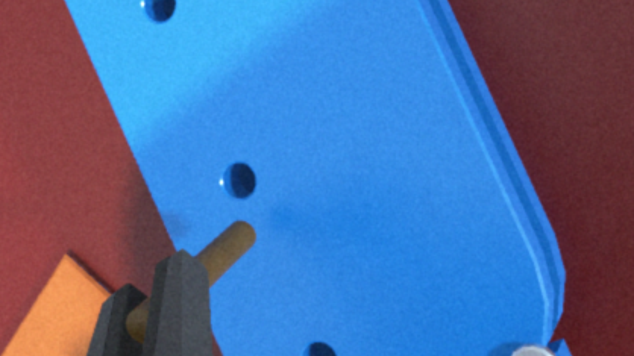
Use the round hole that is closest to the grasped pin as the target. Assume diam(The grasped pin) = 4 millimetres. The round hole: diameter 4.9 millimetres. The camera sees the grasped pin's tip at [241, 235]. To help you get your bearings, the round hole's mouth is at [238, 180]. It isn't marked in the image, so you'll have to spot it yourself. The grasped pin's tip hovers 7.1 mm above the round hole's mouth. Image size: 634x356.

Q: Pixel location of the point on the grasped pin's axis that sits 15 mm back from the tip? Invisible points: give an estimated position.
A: [196, 276]
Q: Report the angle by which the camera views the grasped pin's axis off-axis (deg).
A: 29
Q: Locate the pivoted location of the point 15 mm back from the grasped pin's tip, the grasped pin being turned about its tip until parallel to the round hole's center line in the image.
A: [190, 256]
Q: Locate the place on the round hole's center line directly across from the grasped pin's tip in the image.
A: [216, 187]
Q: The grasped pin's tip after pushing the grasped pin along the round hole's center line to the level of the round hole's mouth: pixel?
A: [262, 226]
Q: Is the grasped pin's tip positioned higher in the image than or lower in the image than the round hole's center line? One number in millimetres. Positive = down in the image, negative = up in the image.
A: 6.9
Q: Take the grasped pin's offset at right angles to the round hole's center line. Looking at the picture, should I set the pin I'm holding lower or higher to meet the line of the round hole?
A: higher
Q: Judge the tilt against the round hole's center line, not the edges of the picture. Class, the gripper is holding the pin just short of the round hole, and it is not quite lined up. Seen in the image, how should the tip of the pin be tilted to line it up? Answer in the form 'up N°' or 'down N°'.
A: down 9°
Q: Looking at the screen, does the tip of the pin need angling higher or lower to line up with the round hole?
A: Lower
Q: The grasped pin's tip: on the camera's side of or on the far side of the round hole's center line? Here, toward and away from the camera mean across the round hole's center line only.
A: Camera's side
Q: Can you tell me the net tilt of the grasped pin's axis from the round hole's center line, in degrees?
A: 10
